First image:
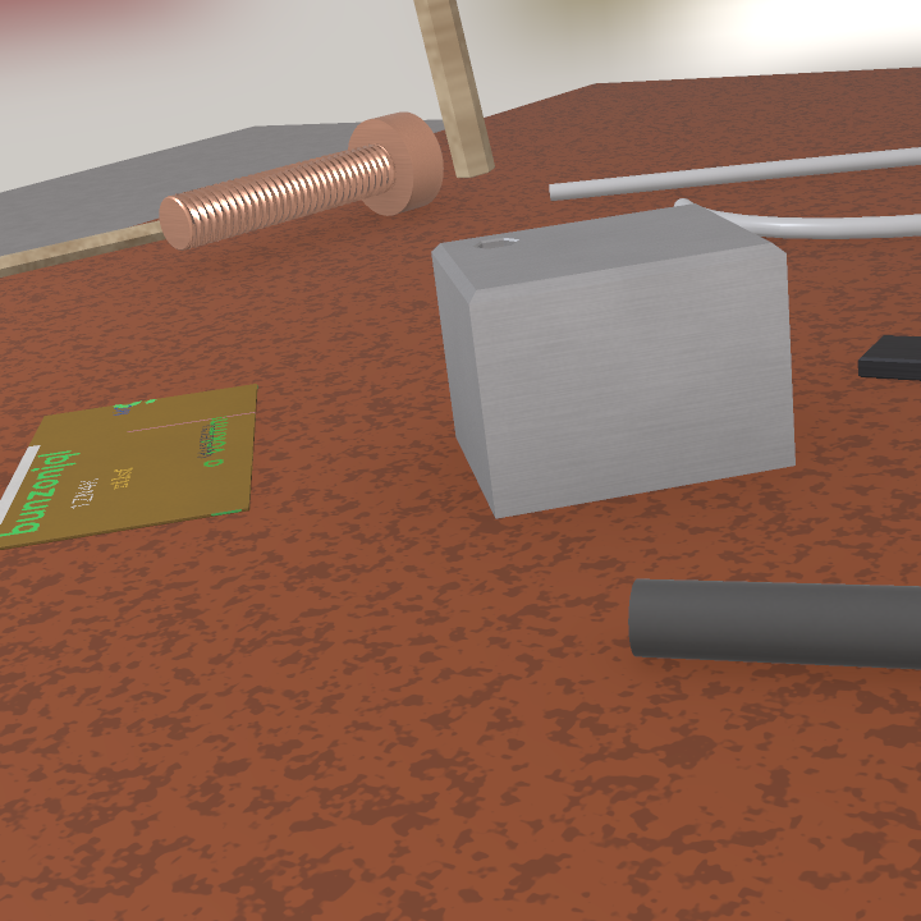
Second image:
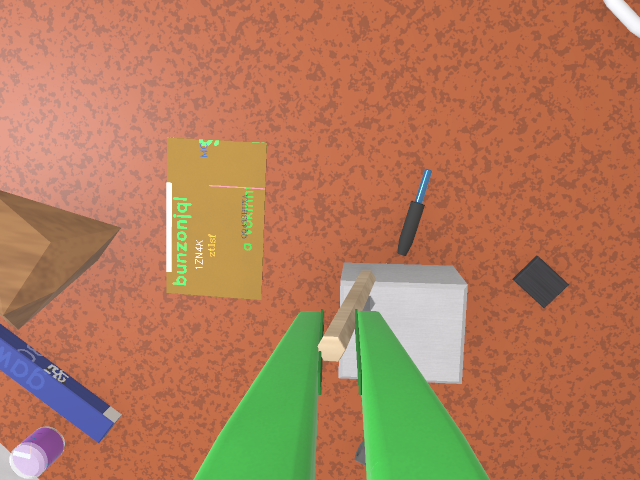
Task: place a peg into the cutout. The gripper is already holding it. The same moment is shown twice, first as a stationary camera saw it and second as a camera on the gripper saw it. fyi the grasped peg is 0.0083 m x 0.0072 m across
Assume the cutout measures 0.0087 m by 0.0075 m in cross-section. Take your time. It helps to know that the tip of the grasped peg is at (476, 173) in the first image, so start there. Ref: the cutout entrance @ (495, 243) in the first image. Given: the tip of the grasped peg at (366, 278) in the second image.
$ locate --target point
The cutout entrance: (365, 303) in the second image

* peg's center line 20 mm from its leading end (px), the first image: (453, 76)
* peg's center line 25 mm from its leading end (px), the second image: (359, 293)
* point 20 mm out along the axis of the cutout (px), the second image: (365, 317)

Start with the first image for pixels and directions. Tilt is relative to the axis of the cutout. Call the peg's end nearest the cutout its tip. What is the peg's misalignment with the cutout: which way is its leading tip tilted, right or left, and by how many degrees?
Right, 7 degrees

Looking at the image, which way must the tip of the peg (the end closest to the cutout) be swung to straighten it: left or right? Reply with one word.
left
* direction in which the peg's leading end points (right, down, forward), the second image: [0.20, -0.16, 0.97]
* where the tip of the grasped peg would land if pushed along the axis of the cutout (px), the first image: (482, 229)

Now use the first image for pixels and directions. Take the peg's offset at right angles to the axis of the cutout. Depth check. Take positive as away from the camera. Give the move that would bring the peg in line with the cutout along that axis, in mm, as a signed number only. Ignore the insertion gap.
-15

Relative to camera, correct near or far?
Near
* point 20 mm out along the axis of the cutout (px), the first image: (484, 142)

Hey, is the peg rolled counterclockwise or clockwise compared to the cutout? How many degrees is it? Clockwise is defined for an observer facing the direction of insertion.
2° counterclockwise
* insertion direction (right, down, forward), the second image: [0.08, -0.16, 0.98]

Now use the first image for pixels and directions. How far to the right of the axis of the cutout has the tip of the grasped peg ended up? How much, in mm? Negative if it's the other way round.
-2

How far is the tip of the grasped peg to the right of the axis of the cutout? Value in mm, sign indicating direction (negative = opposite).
-2
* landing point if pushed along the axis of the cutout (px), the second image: (366, 272)
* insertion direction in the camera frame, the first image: [0.12, 0.93, 0.35]
